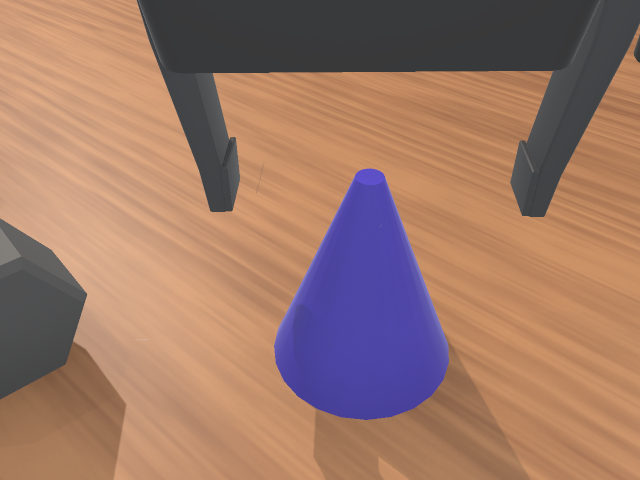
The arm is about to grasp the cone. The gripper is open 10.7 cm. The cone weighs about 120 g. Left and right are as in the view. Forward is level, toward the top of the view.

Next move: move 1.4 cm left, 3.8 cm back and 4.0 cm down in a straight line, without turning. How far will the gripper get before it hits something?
All the way
